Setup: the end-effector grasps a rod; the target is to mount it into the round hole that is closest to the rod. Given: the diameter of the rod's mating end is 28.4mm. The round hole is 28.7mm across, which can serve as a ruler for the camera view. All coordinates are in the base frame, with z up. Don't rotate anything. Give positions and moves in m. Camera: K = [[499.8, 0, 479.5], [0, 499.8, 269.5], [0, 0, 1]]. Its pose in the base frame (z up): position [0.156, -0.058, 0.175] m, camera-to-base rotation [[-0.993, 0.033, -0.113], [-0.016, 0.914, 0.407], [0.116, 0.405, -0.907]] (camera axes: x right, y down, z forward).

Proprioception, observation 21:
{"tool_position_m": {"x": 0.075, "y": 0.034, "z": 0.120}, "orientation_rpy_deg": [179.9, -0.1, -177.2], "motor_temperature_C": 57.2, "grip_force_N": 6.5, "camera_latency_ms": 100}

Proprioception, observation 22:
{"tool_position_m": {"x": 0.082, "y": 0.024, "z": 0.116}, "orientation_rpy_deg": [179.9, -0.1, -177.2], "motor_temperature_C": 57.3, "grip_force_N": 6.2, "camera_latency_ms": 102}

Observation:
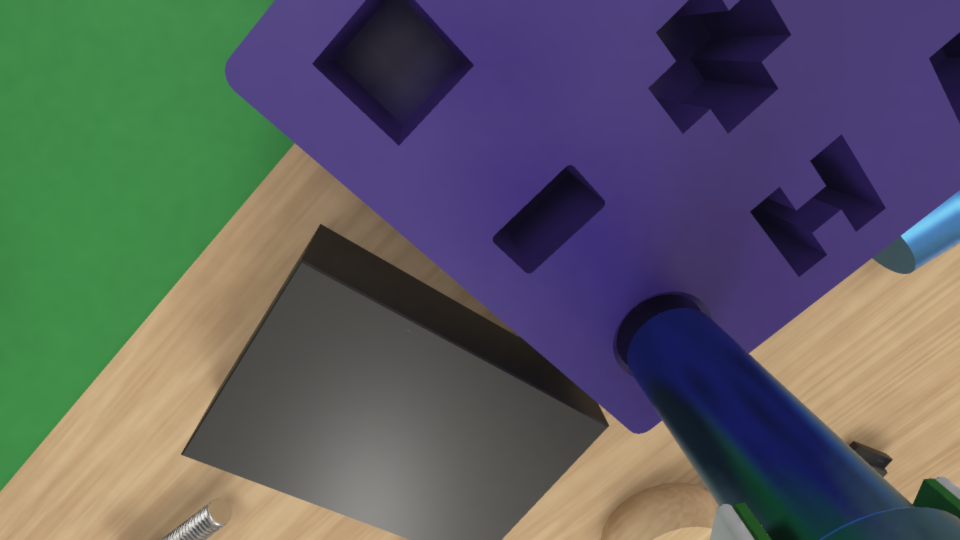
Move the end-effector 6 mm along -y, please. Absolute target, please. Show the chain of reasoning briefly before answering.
Now at {"x": 0.082, "y": 0.024, "z": 0.116}
Move by {"x": 0.000, "y": -0.006, "z": 0.000}
x: 0.082 + 0.000 = 0.082
y: 0.024 - 0.006 = 0.018
z: 0.116 + 0.000 = 0.116
Answer: {"x": 0.082, "y": 0.018, "z": 0.116}
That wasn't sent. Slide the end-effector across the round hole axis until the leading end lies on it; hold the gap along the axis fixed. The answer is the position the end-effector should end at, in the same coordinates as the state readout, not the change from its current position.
{"x": 0.082, "y": 0.024, "z": 0.116}
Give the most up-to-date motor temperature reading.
57.3 C
